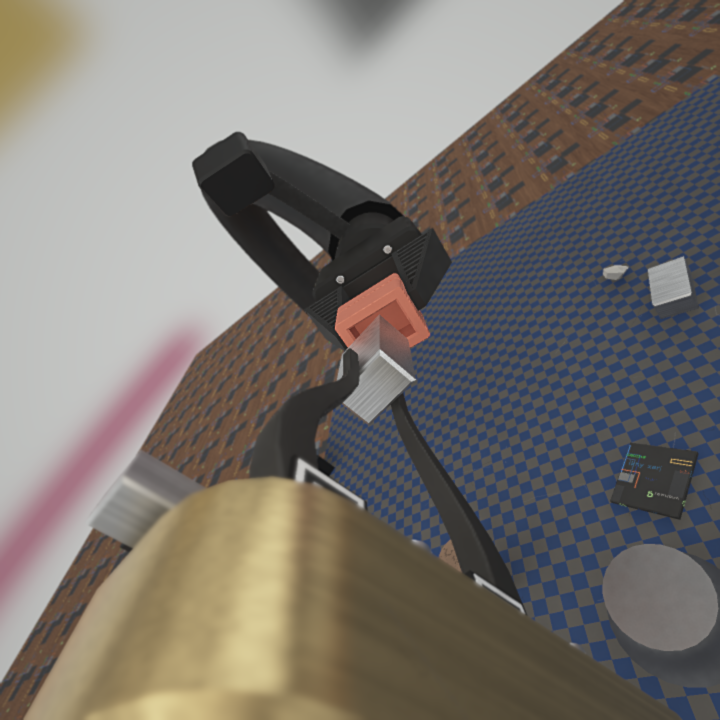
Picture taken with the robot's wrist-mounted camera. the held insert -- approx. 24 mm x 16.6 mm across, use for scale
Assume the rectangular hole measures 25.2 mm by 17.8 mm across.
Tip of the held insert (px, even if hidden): [374, 345]
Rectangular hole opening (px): [382, 331]
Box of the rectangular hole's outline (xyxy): [348, 301, 416, 359]
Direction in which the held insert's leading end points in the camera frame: [0.04, -0.37, 0.93]
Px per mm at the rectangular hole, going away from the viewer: 2.0
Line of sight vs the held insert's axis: 20 deg
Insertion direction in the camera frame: [0.00, -0.41, 0.91]
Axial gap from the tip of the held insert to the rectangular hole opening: 12.6 mm
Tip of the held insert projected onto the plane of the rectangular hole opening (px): [374, 335]
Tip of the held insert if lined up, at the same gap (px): [383, 341]

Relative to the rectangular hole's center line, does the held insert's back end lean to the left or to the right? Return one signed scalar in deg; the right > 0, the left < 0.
-2

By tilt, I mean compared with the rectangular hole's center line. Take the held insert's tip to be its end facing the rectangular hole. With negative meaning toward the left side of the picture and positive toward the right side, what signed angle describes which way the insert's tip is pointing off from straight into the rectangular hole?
+2°

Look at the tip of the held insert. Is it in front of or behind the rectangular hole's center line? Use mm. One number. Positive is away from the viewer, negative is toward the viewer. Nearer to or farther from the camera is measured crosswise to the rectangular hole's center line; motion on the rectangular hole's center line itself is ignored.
+1.4

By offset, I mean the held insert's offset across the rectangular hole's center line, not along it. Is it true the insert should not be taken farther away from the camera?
Yes

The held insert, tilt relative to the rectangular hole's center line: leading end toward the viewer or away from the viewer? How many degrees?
Away, 3 deg

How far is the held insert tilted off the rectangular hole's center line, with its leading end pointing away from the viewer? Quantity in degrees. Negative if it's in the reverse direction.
+3

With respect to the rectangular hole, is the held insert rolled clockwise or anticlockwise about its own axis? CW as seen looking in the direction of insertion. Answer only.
Anticlockwise
